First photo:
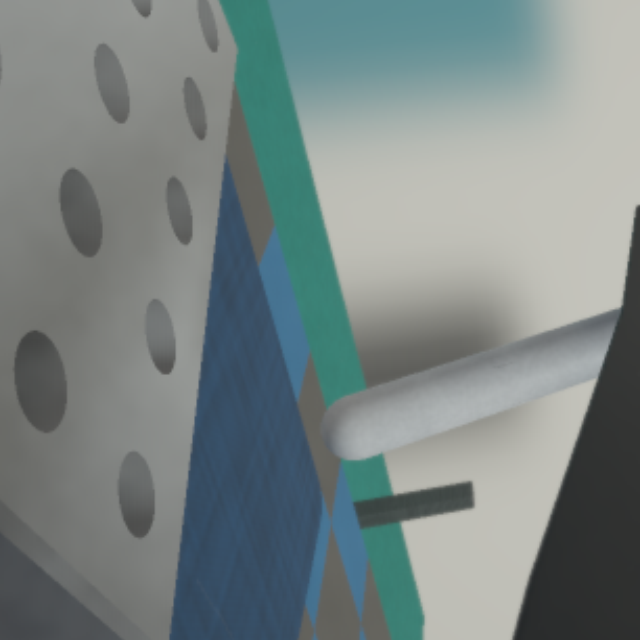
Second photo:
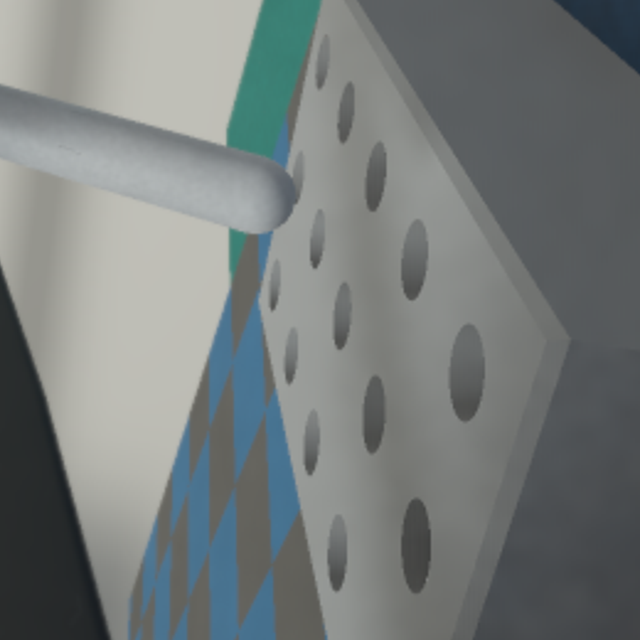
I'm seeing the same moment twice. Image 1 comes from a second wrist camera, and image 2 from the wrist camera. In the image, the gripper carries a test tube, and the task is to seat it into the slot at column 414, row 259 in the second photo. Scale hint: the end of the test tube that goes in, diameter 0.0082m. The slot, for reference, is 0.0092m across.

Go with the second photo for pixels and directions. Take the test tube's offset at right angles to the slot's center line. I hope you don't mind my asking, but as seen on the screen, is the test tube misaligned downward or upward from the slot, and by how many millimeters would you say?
Upward, 4 mm
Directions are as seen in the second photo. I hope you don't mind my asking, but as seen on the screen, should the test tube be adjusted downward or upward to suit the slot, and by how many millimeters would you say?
Downward, 4 mm
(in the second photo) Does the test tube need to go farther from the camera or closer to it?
Farther from the camera, by 15 mm.
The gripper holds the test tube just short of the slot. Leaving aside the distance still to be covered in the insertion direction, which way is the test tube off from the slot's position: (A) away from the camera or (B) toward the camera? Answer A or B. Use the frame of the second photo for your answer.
B
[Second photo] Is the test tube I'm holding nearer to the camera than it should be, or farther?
It's nearer than it should be.
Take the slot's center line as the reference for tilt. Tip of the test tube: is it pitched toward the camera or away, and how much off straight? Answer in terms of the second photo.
Toward, 11°
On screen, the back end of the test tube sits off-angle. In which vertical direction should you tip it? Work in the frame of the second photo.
Down
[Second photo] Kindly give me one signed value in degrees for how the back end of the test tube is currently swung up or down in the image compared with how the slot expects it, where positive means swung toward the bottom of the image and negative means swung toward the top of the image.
-9°
